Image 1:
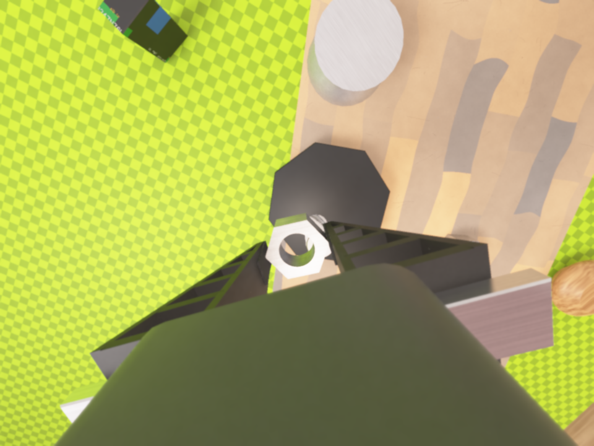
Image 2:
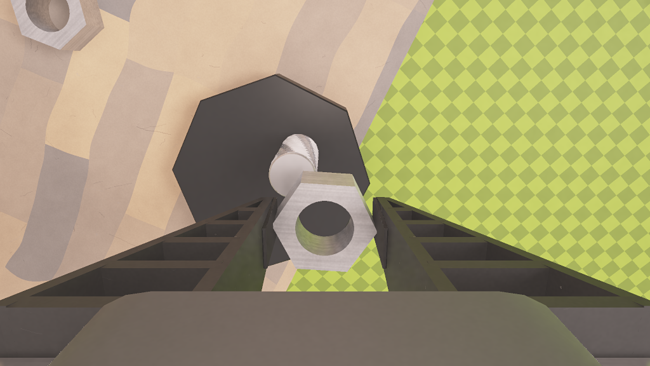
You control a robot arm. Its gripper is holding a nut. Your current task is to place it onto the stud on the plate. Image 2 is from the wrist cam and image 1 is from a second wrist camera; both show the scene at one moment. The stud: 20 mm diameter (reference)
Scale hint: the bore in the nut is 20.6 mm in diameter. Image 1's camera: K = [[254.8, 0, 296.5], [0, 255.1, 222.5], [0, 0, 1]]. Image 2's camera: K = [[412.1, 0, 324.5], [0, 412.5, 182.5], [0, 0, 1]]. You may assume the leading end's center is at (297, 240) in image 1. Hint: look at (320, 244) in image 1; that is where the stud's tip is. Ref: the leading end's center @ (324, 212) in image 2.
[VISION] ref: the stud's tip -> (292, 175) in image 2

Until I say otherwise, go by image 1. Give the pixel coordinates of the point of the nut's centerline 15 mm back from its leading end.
(297, 249)
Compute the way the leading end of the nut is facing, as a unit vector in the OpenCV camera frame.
[0.00, -0.28, 0.96]
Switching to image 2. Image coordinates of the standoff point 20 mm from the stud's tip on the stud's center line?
(287, 190)
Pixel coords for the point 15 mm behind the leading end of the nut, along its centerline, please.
(324, 226)
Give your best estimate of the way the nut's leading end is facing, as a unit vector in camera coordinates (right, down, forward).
[0.00, -0.28, 0.96]
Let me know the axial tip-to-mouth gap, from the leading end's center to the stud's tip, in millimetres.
10.7 mm
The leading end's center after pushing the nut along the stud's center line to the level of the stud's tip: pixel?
(324, 203)
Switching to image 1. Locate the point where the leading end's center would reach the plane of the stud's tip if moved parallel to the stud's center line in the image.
(296, 234)
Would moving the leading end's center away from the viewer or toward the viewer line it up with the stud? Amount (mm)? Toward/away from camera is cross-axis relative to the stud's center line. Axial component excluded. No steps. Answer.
away, 9.5 mm
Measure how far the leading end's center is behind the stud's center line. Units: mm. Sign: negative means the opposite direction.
-9.5
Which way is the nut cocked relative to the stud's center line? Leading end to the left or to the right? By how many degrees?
0°
